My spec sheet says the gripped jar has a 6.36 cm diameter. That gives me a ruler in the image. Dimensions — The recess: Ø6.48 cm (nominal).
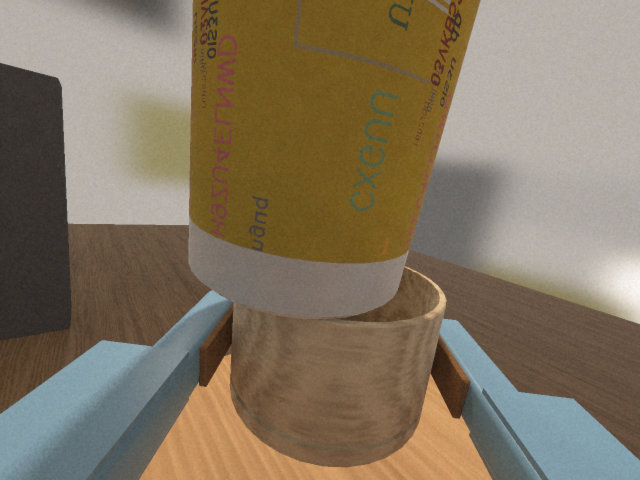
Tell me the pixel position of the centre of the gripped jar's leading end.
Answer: [297, 263]
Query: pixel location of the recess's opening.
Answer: [339, 273]
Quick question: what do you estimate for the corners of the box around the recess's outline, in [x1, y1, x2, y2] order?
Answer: [242, 248, 439, 321]
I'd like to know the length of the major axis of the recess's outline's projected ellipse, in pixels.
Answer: 199 px
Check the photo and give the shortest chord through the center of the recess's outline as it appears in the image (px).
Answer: 68 px
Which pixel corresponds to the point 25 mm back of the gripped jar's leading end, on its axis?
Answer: [309, 186]
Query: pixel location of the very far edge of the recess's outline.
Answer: [336, 250]
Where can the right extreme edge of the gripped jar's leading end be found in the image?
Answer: [388, 279]
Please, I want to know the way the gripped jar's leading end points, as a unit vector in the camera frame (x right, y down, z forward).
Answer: [-0.16, 0.94, 0.31]
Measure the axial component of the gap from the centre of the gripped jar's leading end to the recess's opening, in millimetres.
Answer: 3 mm
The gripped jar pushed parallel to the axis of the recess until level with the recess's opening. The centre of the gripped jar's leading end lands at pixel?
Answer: [296, 273]
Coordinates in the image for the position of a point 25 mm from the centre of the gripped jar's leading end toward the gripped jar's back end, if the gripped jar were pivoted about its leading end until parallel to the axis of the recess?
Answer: [305, 185]
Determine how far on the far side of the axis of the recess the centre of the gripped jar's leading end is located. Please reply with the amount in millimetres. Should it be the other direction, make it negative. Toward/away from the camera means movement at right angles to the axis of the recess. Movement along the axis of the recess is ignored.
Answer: -5
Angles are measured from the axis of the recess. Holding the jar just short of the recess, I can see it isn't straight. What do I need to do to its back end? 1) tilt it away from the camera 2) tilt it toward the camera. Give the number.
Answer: 1
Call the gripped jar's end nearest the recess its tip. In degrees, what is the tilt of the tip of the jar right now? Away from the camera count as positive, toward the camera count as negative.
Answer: +6°
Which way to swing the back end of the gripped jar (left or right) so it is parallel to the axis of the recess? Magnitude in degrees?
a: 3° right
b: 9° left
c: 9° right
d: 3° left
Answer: d
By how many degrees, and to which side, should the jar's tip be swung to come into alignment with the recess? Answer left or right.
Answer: 3 degrees, right
